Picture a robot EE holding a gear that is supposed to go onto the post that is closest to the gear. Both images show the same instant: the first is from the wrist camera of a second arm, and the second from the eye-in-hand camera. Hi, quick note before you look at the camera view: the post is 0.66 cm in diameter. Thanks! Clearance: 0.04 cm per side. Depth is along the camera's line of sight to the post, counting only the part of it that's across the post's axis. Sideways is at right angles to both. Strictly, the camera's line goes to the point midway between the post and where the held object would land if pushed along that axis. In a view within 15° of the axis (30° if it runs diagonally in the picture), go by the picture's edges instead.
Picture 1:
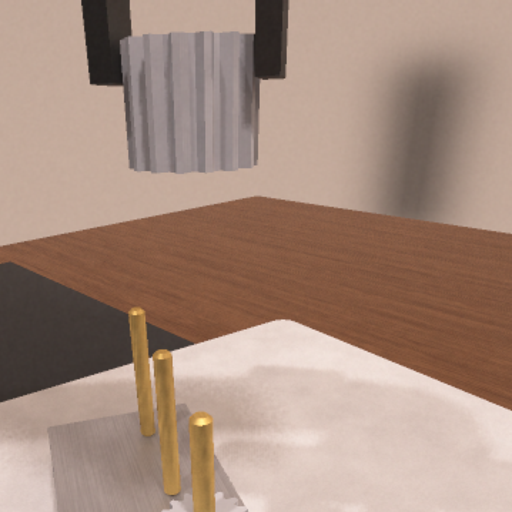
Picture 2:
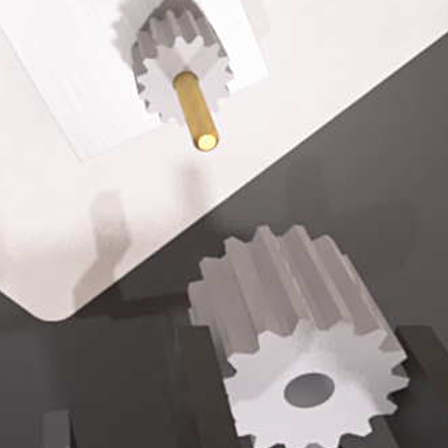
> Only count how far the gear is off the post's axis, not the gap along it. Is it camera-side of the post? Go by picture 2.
Yes.
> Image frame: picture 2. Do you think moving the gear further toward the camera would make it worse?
Yes
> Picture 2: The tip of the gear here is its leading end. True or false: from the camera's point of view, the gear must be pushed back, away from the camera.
True
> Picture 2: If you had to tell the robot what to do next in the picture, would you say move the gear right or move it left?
I'd say move it left.
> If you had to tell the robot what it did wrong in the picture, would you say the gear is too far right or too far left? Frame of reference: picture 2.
I'd say it's too far right.
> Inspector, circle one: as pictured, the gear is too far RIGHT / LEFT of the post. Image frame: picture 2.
Right
